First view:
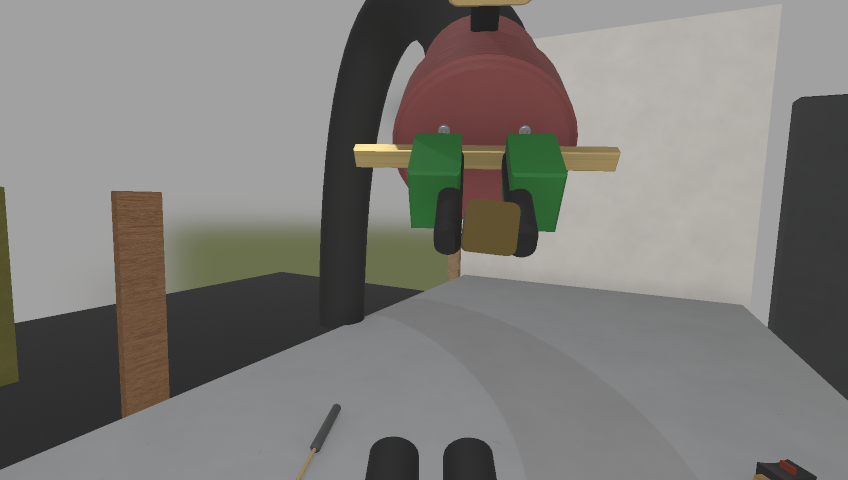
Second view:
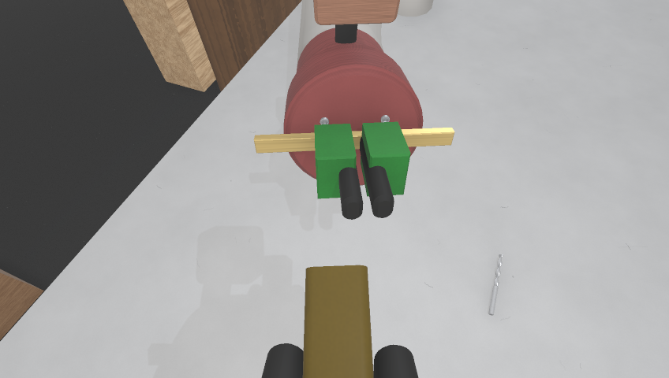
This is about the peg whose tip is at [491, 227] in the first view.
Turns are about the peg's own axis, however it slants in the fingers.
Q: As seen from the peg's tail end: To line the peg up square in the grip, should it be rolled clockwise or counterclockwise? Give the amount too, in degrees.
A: Clockwise, 4.8°

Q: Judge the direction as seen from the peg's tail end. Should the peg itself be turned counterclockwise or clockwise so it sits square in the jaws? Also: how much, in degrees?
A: Clockwise, 4.8°

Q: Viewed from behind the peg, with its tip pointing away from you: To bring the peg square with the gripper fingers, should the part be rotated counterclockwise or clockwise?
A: Clockwise
